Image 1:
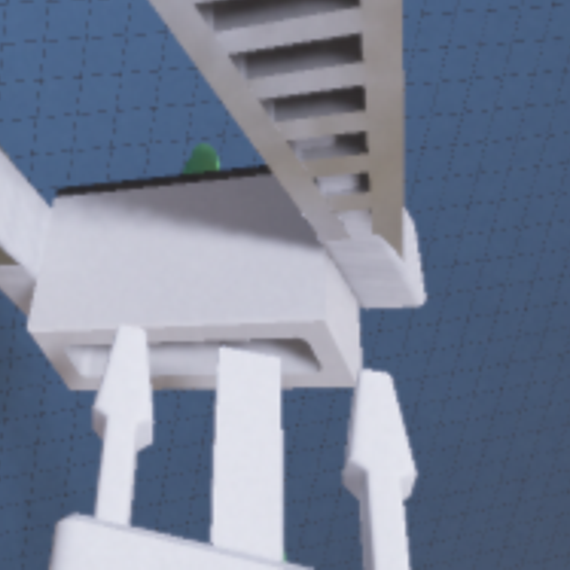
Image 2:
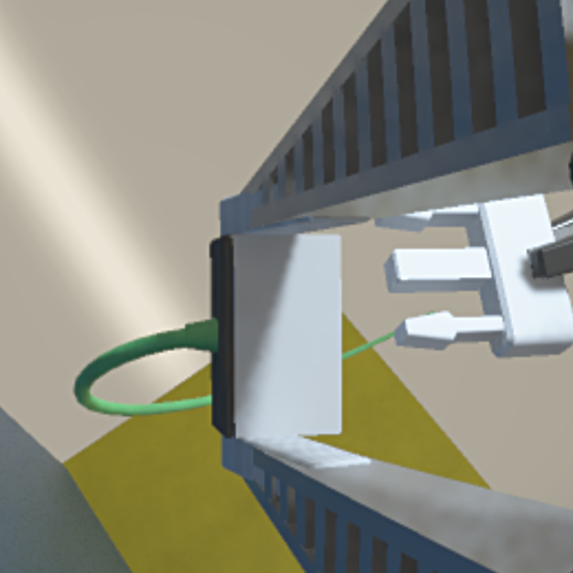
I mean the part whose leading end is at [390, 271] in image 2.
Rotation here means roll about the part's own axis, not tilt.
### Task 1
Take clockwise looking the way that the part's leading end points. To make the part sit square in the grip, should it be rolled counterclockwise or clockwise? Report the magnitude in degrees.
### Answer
27° counterclockwise
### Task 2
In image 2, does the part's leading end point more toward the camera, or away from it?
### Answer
Toward
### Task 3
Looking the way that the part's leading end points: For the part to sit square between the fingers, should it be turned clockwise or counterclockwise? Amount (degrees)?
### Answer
27° counterclockwise
